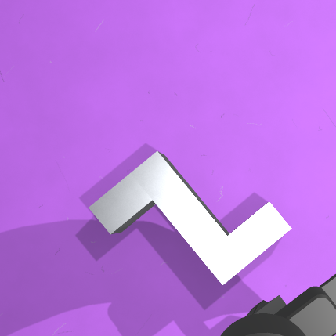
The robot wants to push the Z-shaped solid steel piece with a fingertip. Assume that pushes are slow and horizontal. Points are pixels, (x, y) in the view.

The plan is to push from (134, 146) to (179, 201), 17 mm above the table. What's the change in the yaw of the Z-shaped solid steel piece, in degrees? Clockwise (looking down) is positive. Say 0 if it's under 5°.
0
